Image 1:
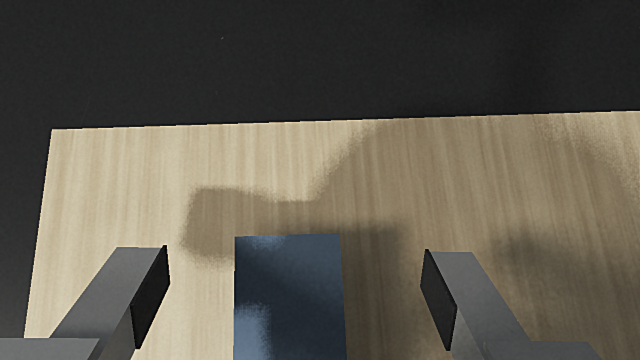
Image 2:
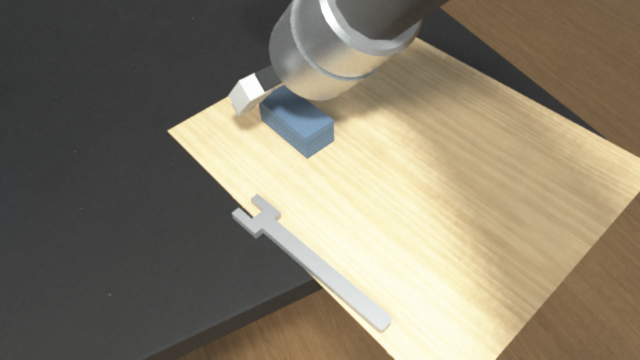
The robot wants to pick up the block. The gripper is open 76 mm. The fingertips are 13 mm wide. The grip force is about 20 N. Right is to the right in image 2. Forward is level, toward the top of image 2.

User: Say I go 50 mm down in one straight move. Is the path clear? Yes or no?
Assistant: No
